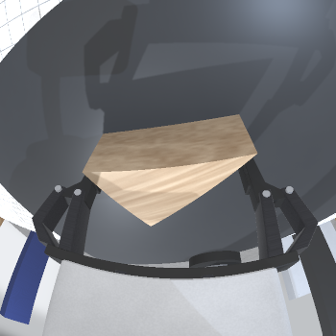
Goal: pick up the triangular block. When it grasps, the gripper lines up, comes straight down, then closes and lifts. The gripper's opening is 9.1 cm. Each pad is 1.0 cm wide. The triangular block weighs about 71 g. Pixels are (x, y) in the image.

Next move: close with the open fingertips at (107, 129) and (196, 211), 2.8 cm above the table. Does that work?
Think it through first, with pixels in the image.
Way in: clear.
The fingers overlap it by 1.1 cm from their tips.
Width at the pads: 4.7 cm
Once gripped, the pads press on it about 20° from head-on.
Weight: about 71 g
Center of mass: (159, 170), 0.1 cm horizontally from the middle of where it's gripped
The pads can hold that.
Answer: Yes.
